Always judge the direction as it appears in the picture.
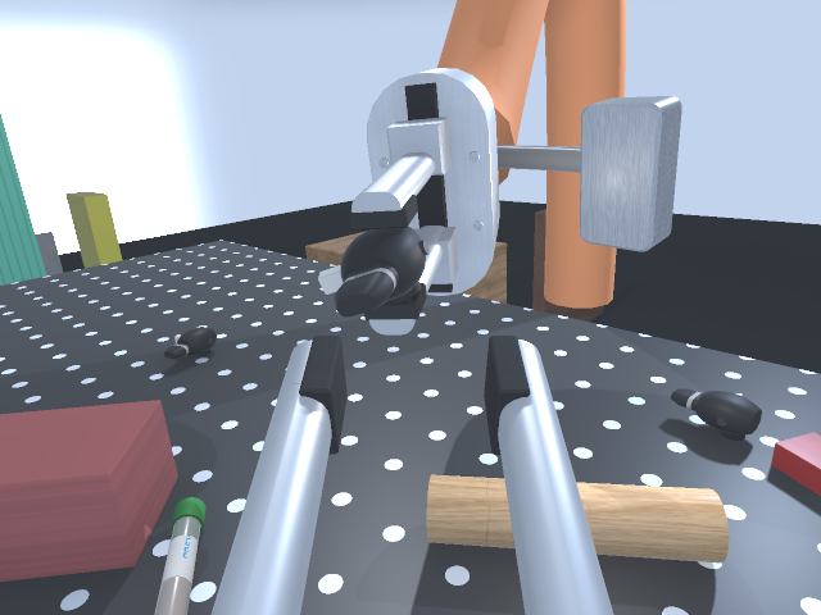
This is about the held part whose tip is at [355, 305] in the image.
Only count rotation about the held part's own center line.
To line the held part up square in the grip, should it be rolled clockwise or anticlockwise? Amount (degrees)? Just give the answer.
Clockwise, 16 degrees
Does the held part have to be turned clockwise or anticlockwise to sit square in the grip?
Clockwise
